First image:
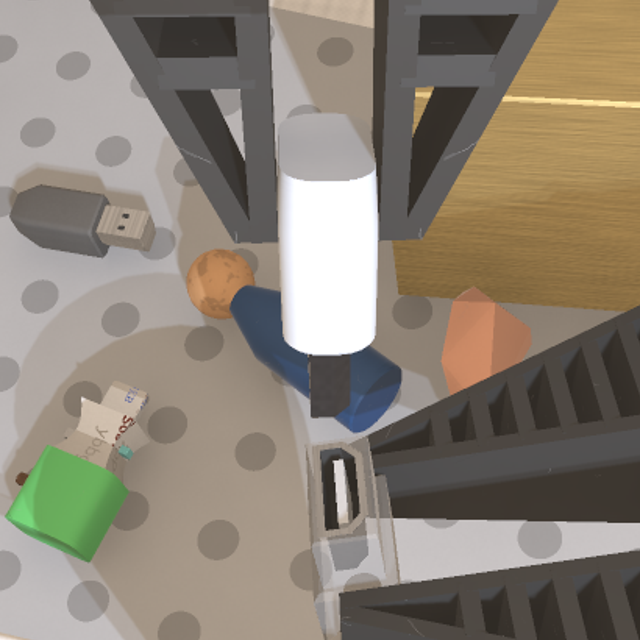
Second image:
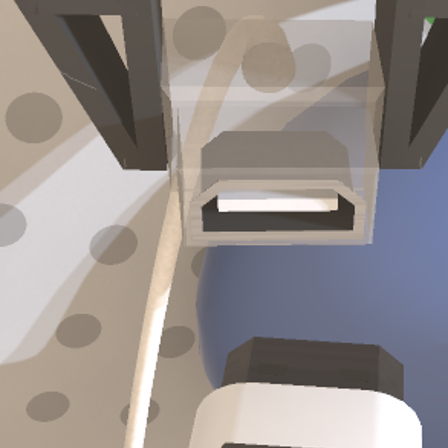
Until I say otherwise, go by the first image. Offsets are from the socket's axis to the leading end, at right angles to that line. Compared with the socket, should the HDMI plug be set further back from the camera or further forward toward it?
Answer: Further back

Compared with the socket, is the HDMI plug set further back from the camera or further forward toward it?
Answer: Further forward

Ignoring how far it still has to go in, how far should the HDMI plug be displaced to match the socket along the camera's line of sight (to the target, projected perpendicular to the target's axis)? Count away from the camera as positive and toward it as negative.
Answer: +2 mm

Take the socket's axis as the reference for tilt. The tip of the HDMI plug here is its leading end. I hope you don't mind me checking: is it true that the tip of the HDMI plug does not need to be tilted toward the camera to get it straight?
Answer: Yes

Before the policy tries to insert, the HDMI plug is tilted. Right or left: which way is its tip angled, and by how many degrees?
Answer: Left, 9 degrees

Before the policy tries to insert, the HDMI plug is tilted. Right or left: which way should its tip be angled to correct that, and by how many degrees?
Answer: Right, 9 degrees

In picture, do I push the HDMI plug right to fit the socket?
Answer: No
